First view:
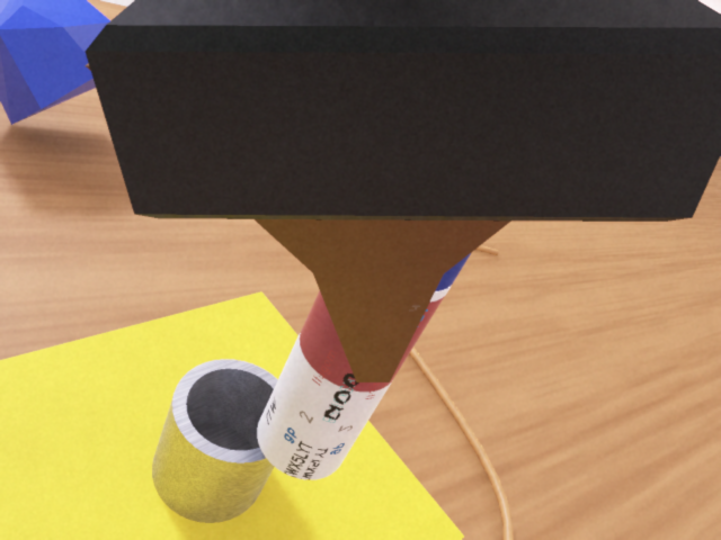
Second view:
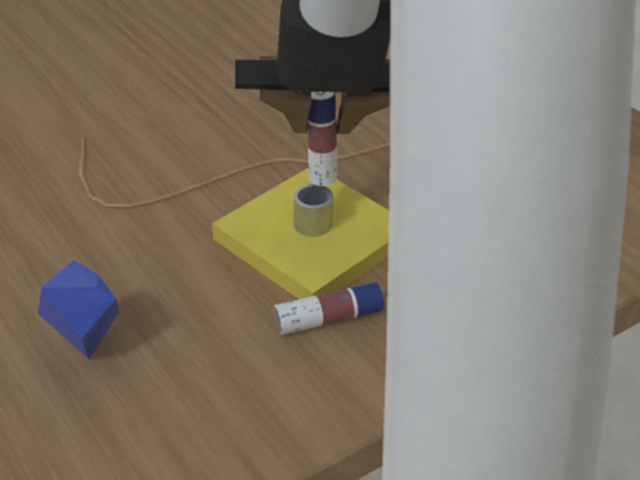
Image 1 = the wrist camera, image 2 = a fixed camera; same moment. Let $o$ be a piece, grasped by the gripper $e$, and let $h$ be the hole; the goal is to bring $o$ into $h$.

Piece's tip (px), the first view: (301, 439)
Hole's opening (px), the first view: (236, 407)
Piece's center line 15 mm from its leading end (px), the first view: (327, 390)
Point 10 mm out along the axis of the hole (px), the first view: (249, 376)
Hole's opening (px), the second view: (313, 195)
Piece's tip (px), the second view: (323, 177)
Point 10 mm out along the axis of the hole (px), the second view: (313, 183)
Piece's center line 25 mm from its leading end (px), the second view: (322, 146)
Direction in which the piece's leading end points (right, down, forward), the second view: [0.03, 0.77, 0.64]
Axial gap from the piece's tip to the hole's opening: 4 mm
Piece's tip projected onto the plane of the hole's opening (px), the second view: (323, 183)
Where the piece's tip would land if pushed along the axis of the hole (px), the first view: (294, 451)
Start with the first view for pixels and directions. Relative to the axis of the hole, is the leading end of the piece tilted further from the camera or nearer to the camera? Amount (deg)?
Nearer, 2 degrees
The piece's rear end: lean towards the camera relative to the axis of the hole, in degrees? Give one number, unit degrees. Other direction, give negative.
-2
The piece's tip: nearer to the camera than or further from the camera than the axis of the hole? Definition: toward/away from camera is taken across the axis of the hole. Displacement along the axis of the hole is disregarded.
Nearer
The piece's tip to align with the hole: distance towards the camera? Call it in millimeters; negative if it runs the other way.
-4
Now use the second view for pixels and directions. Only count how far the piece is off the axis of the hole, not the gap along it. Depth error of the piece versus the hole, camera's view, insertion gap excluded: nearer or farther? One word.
farther
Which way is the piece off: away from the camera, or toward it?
away
